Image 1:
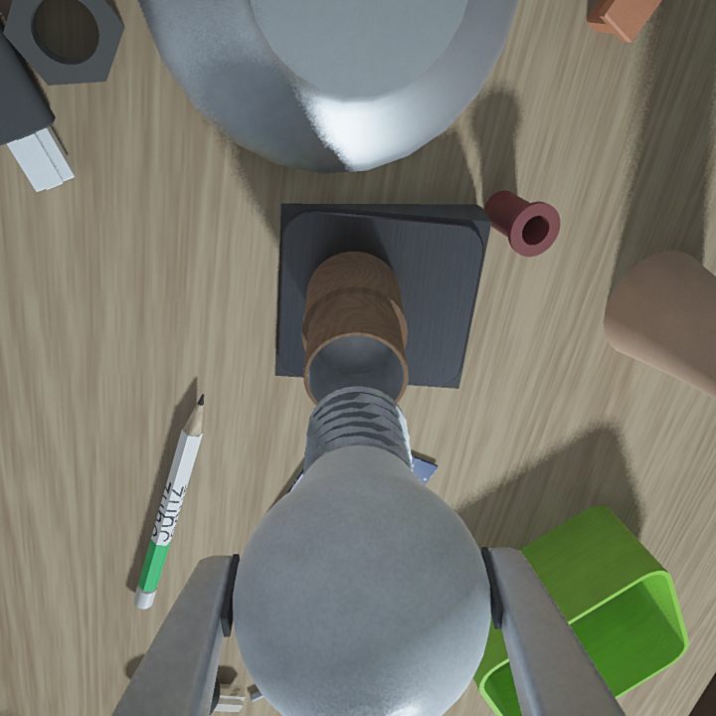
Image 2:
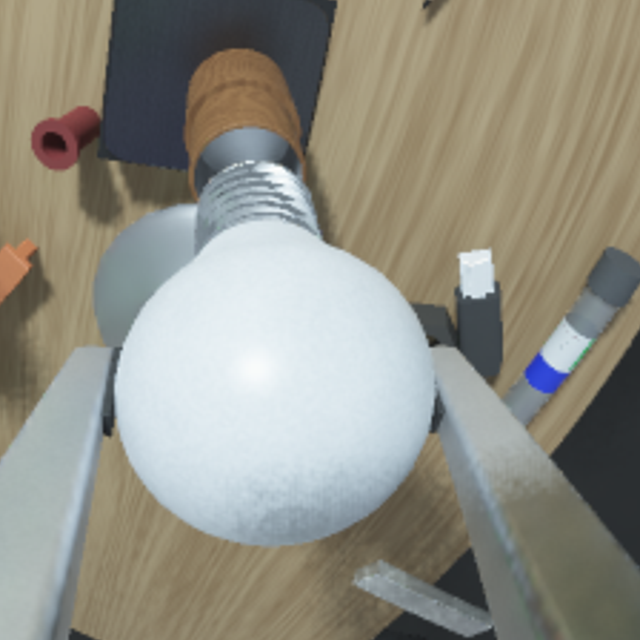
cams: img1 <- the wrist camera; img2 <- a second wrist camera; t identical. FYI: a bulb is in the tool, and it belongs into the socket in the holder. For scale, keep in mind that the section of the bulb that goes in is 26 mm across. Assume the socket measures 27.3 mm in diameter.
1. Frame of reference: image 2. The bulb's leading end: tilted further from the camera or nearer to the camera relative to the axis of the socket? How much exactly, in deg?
0°
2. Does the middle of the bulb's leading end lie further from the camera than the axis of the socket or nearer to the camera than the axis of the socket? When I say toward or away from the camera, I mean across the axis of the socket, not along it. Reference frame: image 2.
nearer
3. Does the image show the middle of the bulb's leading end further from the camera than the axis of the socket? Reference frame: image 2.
no
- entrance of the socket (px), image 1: (355, 378)
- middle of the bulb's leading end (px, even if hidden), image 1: (357, 426)
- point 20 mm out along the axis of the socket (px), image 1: (357, 418)
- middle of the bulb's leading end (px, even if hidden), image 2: (254, 209)
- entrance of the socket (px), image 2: (248, 178)
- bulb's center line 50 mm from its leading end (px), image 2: (272, 368)
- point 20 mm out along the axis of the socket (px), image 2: (253, 218)
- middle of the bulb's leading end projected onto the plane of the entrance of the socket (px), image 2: (248, 169)
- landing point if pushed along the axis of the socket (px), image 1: (356, 385)
